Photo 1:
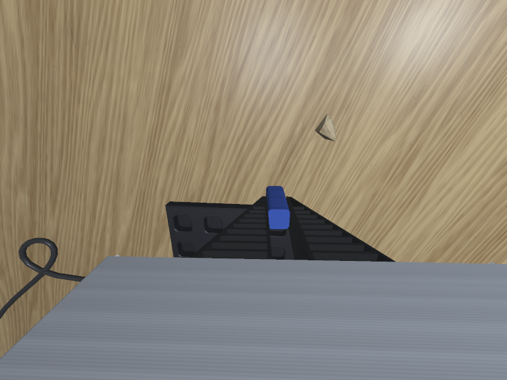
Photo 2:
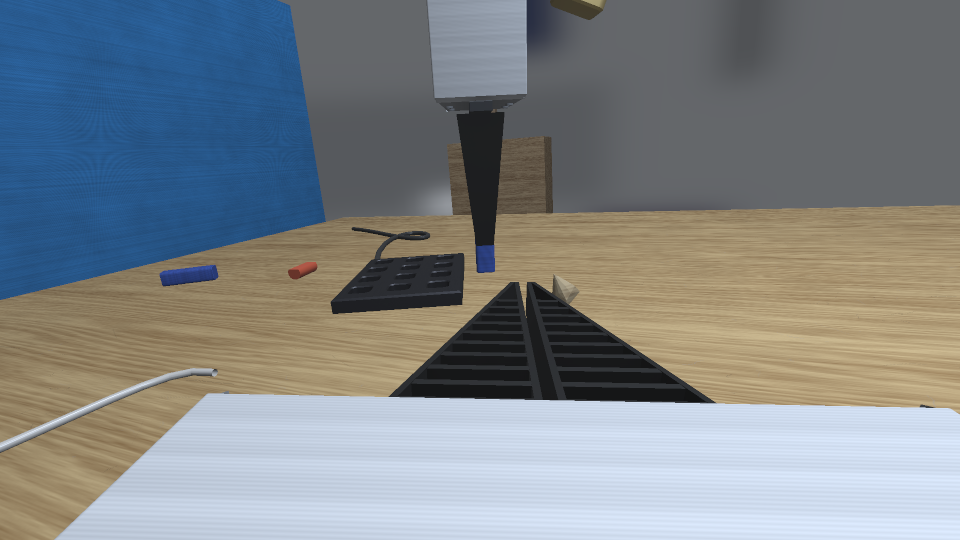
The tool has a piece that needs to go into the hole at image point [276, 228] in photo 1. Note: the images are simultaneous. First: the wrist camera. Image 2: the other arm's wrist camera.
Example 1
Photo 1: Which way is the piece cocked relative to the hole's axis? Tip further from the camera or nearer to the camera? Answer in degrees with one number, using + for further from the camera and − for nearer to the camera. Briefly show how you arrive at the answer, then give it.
If it were straight, the piece would be seen about 22° from end-on
It's seen about 21° from end-on
Its back end leans 22 - 21 = 1° nearer to the camera, so its tip points further from the camera
Answer: 1
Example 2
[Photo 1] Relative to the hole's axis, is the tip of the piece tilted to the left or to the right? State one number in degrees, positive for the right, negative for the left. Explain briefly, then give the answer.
Tip at (274, 193)
30 mm back along its center line: (276, 208)
If it were straight, that would be at (274, 209)
The difference has a component of 2.6 px to the right
At about 1.38 px/mm, that's 2.6 / 1.38 = 1.9 mm
Its back end leans asin(1.9 / 30) = 4° that way, so its tip points to the left
Answer: -4
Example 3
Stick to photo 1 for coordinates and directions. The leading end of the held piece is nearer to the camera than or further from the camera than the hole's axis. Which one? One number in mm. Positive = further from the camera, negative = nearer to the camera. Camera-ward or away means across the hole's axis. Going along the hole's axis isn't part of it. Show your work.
Photo 1: tip at (274, 193), hole at (276, 228)
Photo 2: tip at (485, 269), hole at (437, 284)
Let g be the gap along the axis, d the offset away from photo 1's camera, and s the offset to the right in photo 1
s ≈ -2.0 mm
In photo 1 it looks -29.1 mm out along the axis: 0.51 g + 0.86 d + 0.01 s = -29.1
In photo 2 it looks 7.4 mm out along the axis: 0.96 g + 0.02 d - 0.28 s = 7.4
Solving: g = 7.9 mm, d = -38.5 mm
Answer: -38.5
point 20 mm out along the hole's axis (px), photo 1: (276, 240)
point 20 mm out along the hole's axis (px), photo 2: (435, 259)
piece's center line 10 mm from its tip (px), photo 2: (485, 257)
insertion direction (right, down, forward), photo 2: [0.07, 0.96, 0.26]
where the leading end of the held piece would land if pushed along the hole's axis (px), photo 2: (486, 279)
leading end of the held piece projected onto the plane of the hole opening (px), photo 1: (274, 190)
